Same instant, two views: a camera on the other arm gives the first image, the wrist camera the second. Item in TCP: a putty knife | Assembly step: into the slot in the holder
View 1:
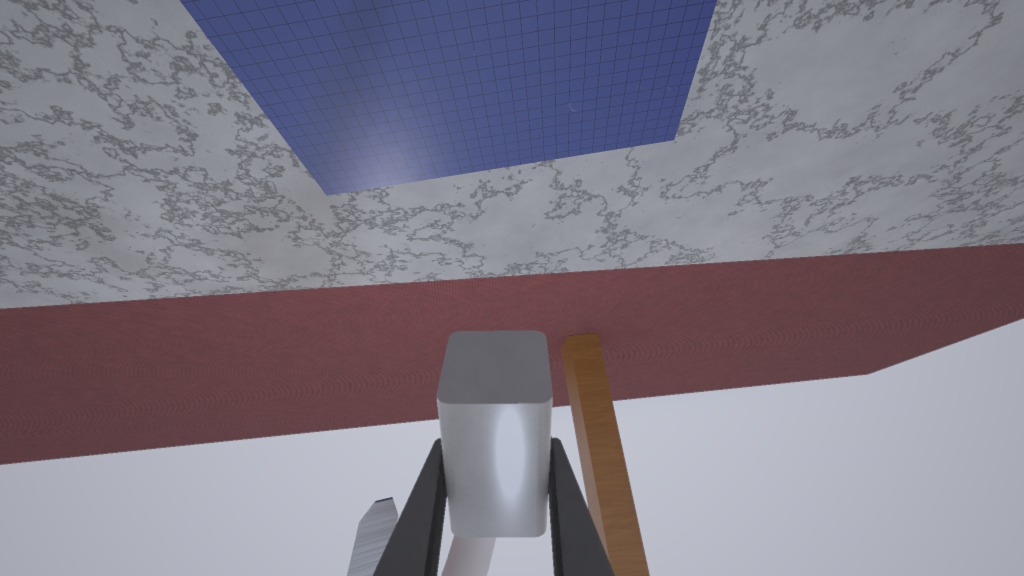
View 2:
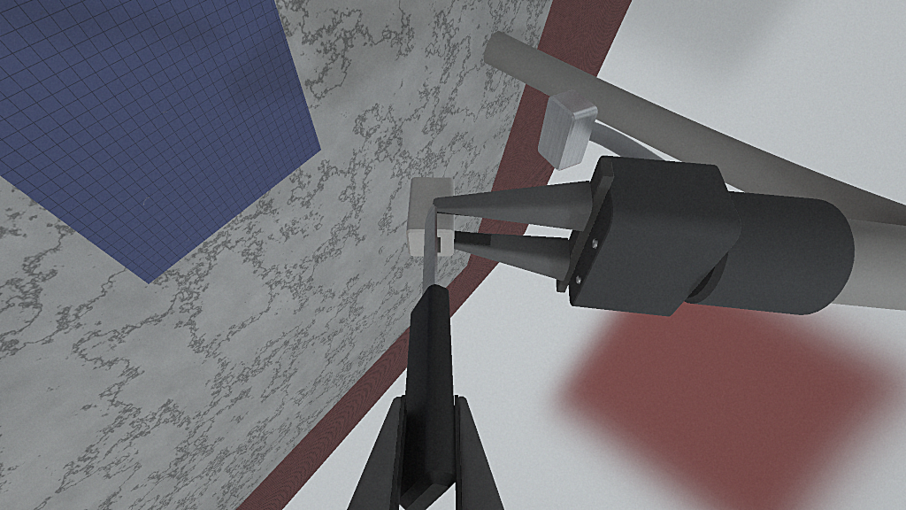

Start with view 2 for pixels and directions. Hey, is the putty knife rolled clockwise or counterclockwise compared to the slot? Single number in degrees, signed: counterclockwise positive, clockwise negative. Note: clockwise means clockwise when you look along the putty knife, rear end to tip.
-29

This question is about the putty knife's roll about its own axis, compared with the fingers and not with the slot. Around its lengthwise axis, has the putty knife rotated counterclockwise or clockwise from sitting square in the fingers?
clockwise

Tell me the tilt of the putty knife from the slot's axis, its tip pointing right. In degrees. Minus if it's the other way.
-1

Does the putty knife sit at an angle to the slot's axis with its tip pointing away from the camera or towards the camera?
away

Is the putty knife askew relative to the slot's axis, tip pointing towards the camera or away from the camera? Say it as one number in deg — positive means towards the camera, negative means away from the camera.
-17

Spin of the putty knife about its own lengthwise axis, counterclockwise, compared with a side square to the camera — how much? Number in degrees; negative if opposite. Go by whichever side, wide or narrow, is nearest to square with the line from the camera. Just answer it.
-27

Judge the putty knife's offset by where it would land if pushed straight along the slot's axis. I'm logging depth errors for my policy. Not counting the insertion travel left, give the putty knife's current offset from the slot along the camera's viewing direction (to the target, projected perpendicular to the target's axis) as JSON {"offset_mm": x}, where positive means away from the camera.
{"offset_mm": -31.8}

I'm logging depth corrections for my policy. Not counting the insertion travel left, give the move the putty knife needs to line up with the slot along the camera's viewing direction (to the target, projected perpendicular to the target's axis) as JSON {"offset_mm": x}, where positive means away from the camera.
{"offset_mm": 31.8}

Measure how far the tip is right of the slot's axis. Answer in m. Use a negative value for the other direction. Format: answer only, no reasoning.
-0.0039

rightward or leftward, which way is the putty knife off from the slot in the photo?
leftward
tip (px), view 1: x=384, y=499
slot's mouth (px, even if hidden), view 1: x=500, y=504
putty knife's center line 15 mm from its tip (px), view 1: x=375, y=534
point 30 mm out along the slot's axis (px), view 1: x=502, y=571
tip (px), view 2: x=430, y=207
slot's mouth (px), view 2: x=436, y=245
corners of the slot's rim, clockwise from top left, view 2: x=432, y=237, x=440, y=237, x=440, y=252, x=432, y=252
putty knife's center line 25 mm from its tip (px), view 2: x=430, y=233
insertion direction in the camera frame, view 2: [0.00, -0.79, 0.61]
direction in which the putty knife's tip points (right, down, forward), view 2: [-0.04, -0.58, 0.82]
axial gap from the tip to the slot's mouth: 0.0008 m
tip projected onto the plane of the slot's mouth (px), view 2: x=431, y=206
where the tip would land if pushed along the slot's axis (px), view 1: x=383, y=497
